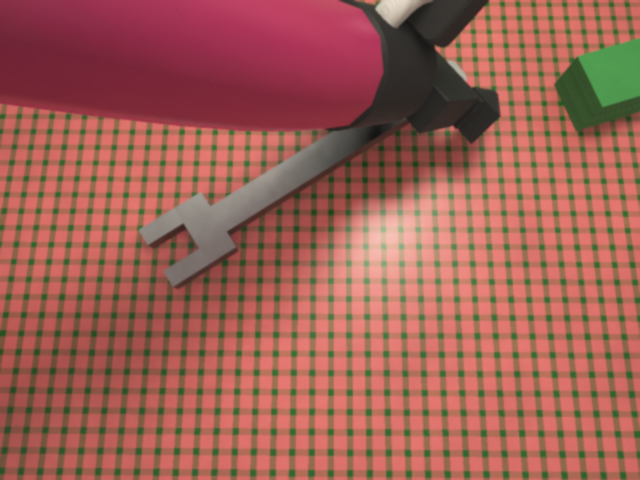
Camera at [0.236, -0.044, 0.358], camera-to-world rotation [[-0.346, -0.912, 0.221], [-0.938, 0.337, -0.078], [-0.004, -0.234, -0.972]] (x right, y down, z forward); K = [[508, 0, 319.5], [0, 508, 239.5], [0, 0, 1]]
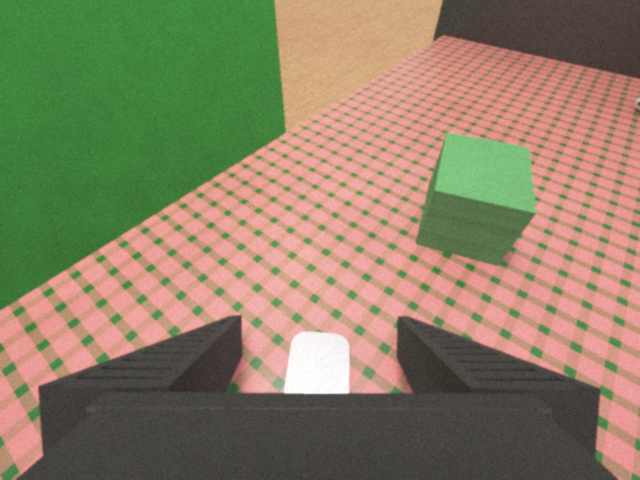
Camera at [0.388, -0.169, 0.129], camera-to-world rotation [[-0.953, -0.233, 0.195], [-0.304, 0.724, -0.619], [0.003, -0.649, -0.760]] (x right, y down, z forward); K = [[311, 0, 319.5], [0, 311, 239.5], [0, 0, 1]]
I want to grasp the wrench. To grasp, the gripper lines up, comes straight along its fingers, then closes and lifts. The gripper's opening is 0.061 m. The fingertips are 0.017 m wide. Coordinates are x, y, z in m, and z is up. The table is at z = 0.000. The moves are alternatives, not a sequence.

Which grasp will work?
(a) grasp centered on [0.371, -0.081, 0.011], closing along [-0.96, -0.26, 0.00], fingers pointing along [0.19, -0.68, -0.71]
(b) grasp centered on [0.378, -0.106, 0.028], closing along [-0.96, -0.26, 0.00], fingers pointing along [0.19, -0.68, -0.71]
(a)
